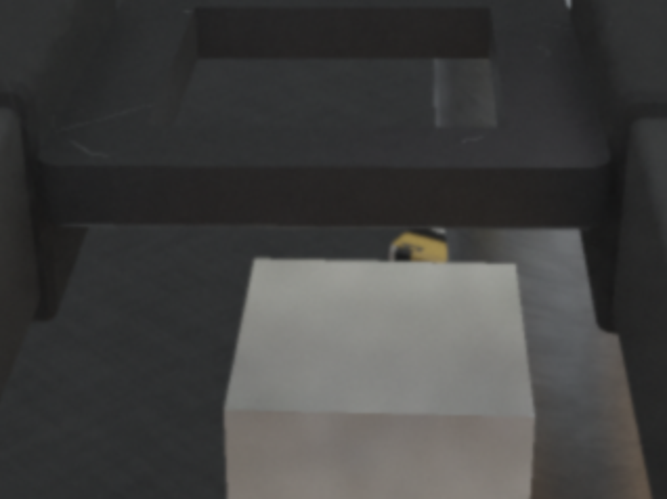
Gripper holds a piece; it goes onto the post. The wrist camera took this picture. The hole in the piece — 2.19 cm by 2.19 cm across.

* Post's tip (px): [382, 330]
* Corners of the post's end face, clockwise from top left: [254, 259], [515, 264], [534, 416], [224, 409]
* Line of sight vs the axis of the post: 58 degrees
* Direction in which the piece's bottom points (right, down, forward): [0.01, 0.92, 0.39]
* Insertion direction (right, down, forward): [0.00, 0.92, 0.39]
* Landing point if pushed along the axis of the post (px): [336, 345]
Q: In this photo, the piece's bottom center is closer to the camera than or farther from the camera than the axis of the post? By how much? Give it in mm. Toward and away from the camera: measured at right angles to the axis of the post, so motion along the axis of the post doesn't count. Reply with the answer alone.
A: 2.1 mm closer
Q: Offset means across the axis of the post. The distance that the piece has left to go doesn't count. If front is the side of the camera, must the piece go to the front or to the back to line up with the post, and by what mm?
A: To the back, 2.1 mm.
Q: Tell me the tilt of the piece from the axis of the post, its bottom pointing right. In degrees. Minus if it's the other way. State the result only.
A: +1
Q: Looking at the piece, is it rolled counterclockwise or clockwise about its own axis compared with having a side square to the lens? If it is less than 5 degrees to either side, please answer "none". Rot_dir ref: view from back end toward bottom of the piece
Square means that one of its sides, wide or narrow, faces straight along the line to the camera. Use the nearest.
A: none
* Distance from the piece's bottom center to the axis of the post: 4.0 mm
